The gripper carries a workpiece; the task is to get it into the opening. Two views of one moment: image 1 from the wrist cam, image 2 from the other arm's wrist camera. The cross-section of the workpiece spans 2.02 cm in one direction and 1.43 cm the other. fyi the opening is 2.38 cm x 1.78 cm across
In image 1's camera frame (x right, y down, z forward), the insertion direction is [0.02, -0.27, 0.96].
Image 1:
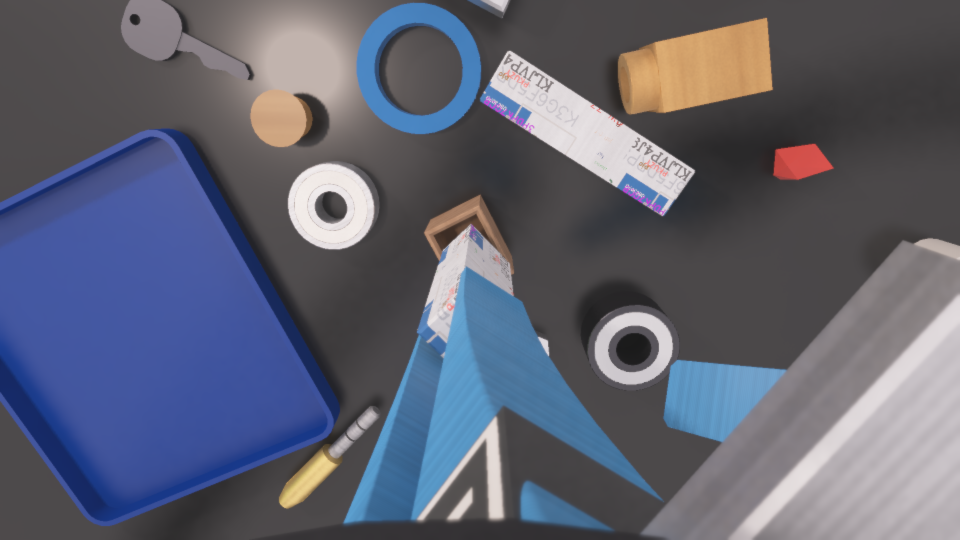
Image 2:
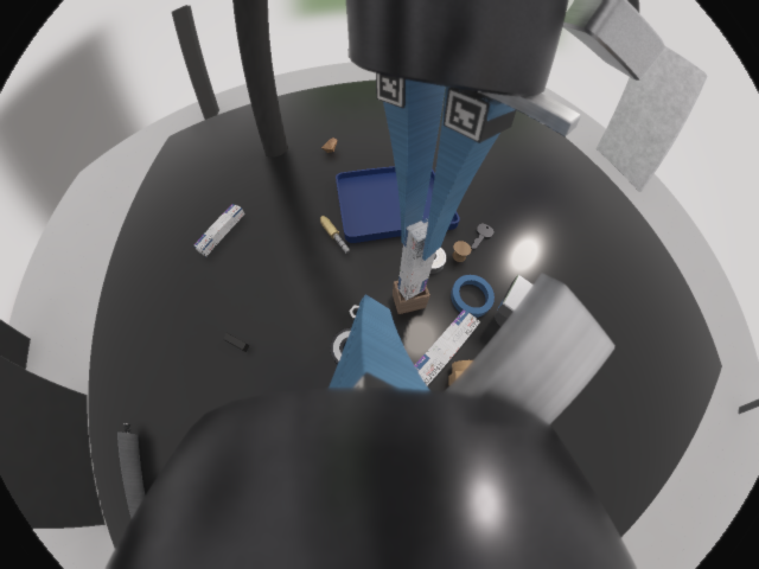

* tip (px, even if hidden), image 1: (476, 256)
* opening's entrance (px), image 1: (469, 253)
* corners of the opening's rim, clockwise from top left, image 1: (432, 235), (476, 214), (505, 270), (462, 291)
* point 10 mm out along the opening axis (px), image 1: (468, 260)
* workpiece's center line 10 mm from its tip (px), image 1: (475, 263)
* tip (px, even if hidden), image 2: (411, 289)
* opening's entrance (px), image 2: (411, 288)
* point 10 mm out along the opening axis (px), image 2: (413, 282)
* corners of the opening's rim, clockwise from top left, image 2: (396, 283), (420, 277), (426, 293), (402, 299)
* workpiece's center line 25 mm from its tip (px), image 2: (414, 275)
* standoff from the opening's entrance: 1.9 mm
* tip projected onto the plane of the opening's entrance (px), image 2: (410, 290)
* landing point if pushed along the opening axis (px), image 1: (476, 255)
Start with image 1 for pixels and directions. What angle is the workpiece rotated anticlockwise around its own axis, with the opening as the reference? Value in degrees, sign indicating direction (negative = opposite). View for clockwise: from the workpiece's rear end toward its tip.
+17
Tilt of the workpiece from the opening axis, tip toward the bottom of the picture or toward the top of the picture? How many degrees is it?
0 deg
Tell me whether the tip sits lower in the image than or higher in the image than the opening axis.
lower
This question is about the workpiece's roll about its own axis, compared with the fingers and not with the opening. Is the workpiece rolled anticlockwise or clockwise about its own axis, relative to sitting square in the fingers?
clockwise
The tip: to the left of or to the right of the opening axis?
right
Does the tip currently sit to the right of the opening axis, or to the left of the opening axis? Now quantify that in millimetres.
right, 2.6 mm
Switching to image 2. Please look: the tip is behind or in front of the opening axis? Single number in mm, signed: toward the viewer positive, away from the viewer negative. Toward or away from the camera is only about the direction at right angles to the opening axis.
+2.6
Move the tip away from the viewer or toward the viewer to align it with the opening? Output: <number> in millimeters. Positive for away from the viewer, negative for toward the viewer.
+2.6
